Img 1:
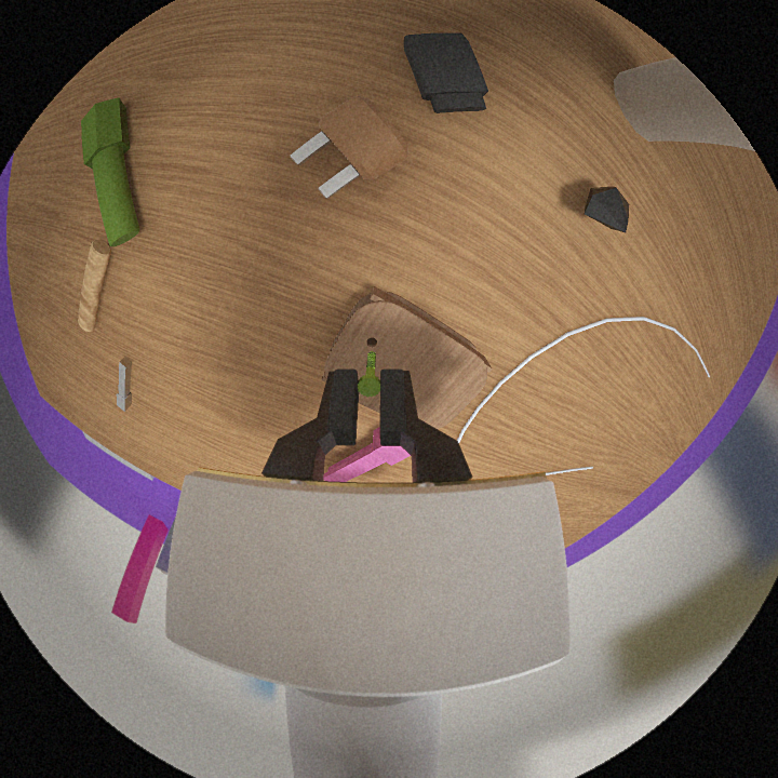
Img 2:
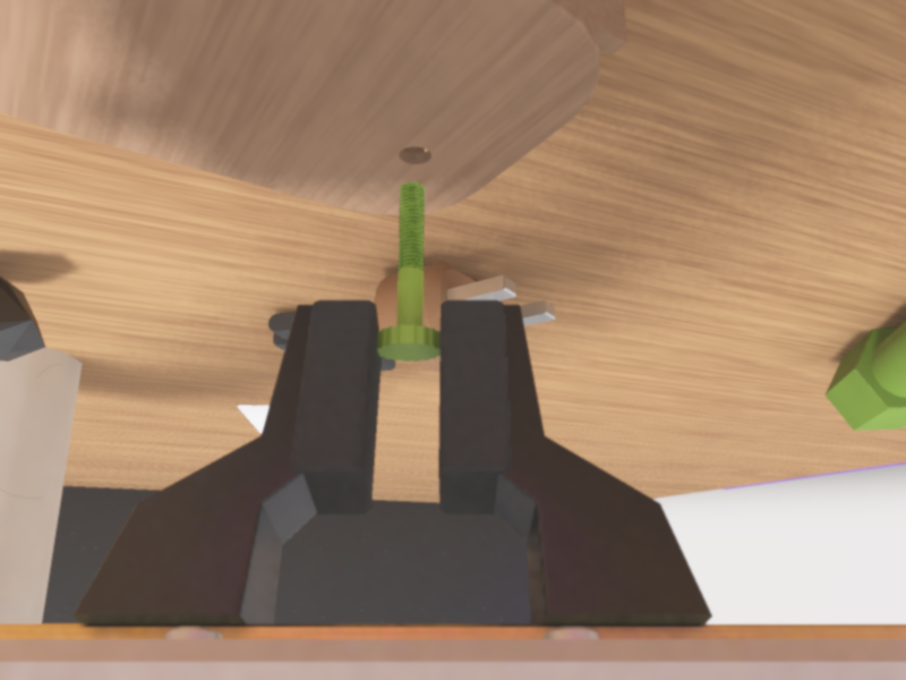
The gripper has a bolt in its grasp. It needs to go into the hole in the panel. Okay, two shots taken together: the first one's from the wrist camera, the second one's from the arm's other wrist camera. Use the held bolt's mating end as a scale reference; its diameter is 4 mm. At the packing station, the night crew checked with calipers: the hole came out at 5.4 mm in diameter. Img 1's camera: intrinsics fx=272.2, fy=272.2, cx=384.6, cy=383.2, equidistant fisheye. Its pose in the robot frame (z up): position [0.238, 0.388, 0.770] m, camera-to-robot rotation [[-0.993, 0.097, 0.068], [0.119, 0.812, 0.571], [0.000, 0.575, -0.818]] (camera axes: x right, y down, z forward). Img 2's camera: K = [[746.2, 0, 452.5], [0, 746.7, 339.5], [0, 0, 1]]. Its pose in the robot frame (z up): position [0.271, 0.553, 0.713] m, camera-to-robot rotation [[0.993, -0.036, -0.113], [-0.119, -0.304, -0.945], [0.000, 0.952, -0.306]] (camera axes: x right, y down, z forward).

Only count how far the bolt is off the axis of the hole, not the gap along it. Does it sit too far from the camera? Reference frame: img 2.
No.
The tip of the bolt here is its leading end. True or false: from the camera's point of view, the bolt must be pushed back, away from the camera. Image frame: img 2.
True
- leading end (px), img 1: (371, 354)
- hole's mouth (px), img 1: (372, 342)
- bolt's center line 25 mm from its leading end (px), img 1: (369, 384)
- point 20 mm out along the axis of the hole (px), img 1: (370, 362)
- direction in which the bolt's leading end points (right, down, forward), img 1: [0.00, -0.58, 0.82]
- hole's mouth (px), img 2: (415, 155)
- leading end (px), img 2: (412, 187)
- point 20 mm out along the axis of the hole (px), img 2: (413, 268)
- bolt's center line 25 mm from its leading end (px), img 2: (409, 339)
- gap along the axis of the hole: 8 mm
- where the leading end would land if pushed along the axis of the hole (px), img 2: (413, 145)
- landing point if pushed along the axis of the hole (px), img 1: (372, 347)
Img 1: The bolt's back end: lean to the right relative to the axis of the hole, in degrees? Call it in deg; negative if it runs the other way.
0
